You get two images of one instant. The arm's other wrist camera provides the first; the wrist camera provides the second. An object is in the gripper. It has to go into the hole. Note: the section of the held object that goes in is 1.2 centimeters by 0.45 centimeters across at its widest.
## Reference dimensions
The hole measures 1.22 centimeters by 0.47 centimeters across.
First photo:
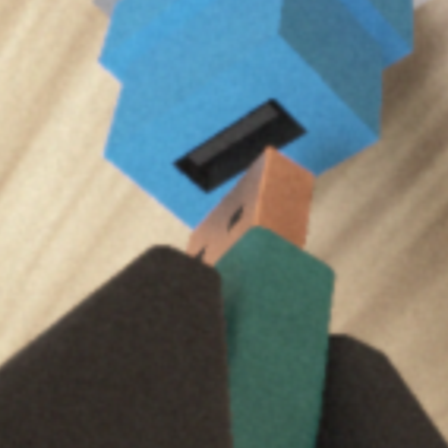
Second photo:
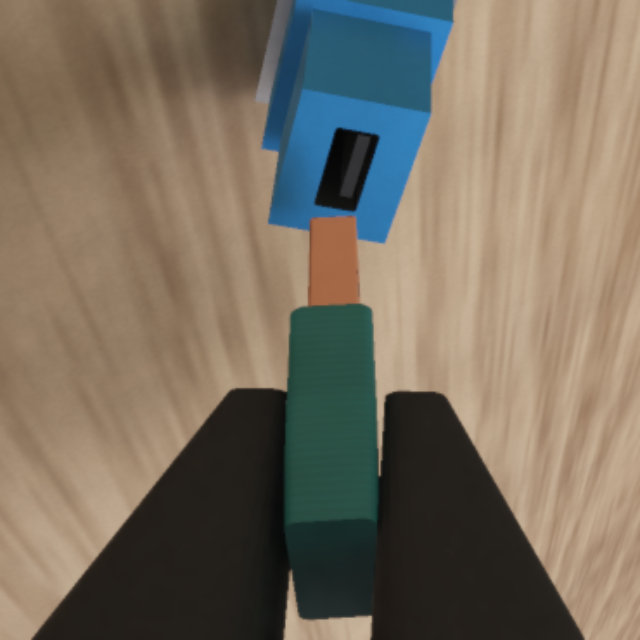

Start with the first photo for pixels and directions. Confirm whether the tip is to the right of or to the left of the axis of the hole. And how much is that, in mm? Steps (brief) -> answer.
Tip at (250, 205), hole at (238, 148)
Gap along the axis ≈ 8.9 mm
Pushed straight in, it lands at (260, 133)
Its miss has a component of 19.9 px to the right
Scale that way ≈ 11.6 px/mm
Offset = 19.9 / 11.6 = 1.7 mm
So: 1.7 mm right
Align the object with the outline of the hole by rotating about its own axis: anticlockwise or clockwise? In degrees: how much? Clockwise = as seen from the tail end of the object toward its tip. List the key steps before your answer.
Across its tip, its midline runs from (227, 191) to (273, 219)
Matched to the hole, that would run from (232, 187) to (269, 223)
So it's rolled about 14° anticlockwise
So: 14° clockwise
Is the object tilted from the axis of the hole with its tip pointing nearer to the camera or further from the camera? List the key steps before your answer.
If it were straight, the object would be seen about 44° from end-on
It's seen about 41° from end-on
Its tail end leans 44 - 41 = 3° nearer to the camera, so its tip points further from the camera
So: Further
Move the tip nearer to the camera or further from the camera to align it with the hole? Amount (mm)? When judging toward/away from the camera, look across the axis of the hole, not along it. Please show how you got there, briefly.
The first photo: tip at (250, 205), hole at (238, 148)
The second photo: tip at (335, 253), hole at (346, 171)
Let g be the gap along the axis, d the offset away from the first photo's camera, and s the offset to the right in the first photo
s ≈ 1.7 mm
In the first photo it looks 4.3 mm out along the axis: 0.66 g + 0.75 d - 0.01 s = 4.3
In the second photo it looks 8.3 mm out along the axis: 0.73 g - 0.58 d + 0.37 s = 8.3
Solving: g = 8.9 mm, d = -2.1 mm
So: 2.1 mm further
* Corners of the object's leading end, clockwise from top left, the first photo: (269, 144), (317, 174), (233, 260), (188, 234)
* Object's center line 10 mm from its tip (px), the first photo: (232, 292)
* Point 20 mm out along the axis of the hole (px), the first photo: (211, 324)
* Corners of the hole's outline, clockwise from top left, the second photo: (336, 126), (380, 135), (355, 212), (313, 205)
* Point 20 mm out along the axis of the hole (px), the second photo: (332, 331)
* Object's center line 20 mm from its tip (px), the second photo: (335, 440)
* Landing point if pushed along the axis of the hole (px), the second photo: (341, 187)
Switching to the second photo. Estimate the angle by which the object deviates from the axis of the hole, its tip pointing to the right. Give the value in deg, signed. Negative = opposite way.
-4
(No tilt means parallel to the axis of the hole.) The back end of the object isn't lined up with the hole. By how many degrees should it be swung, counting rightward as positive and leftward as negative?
-4°
